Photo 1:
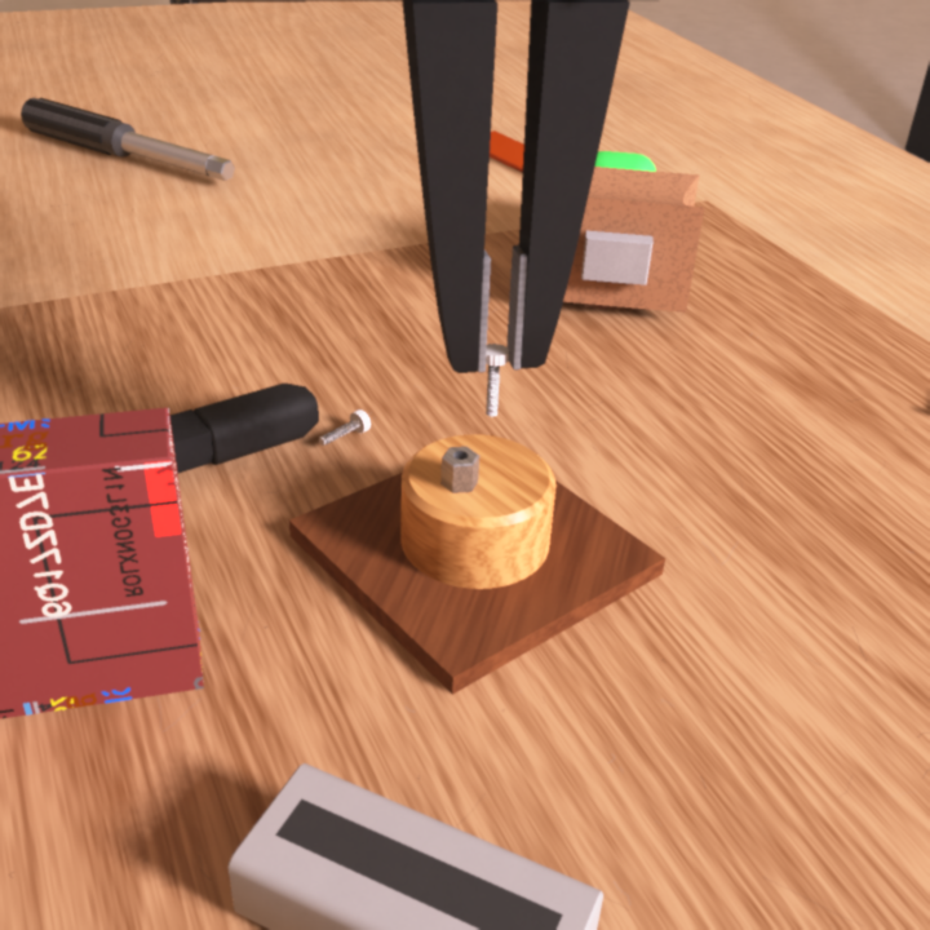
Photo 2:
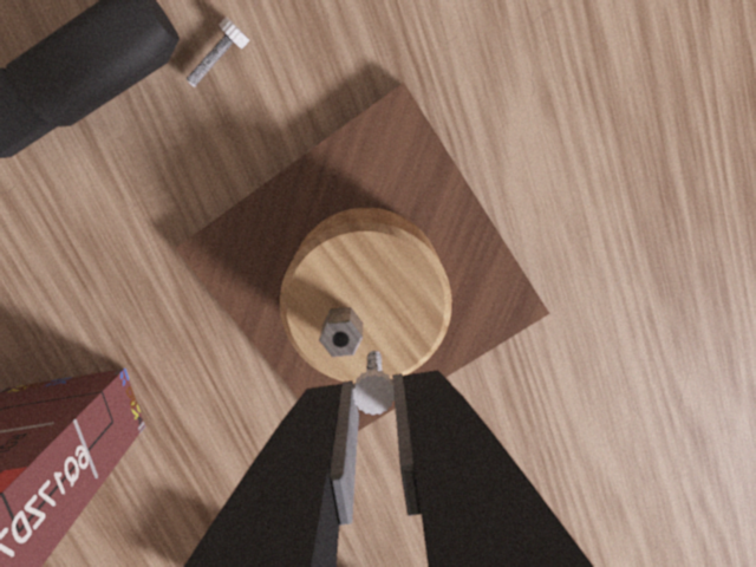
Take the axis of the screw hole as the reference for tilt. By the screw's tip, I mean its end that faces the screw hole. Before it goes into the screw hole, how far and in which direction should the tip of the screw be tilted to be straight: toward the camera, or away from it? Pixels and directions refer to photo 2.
4° toward the camera

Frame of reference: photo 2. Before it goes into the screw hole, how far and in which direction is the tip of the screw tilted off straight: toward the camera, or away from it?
4° away from the camera

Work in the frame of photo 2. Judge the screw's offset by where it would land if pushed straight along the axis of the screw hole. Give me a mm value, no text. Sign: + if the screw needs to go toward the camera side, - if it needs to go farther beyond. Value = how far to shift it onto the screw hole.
-1.7

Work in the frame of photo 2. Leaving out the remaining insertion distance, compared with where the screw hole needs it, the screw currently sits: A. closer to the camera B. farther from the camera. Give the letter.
A

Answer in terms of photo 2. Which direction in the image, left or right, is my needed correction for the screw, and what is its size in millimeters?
Left, 7.3 mm

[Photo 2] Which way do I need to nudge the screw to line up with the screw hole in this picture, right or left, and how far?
Left, 7.3 mm

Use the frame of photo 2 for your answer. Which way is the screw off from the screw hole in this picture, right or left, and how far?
Right, 7.3 mm
